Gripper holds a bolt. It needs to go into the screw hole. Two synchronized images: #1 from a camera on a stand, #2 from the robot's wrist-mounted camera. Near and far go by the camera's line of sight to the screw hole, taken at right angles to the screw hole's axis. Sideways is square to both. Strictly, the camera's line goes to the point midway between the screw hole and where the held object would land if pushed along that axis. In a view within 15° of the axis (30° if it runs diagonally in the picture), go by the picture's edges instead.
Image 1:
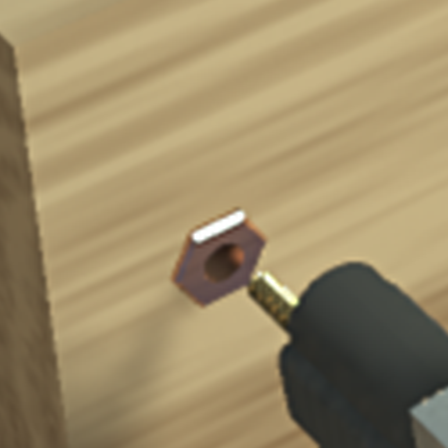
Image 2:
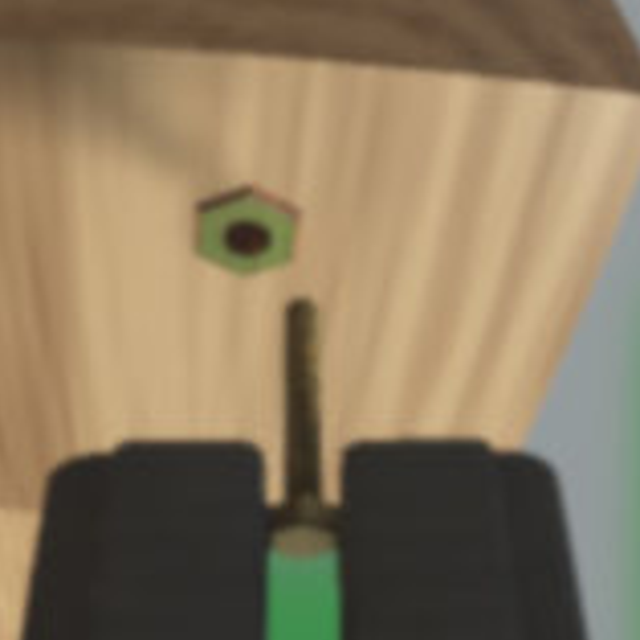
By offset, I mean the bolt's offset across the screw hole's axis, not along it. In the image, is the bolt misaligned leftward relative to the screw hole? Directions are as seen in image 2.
No

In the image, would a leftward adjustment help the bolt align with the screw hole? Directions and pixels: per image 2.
Yes

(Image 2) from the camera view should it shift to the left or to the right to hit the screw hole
to the left

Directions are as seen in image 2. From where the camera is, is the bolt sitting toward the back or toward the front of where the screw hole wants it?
front

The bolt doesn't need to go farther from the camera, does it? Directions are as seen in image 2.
Yes, it does.
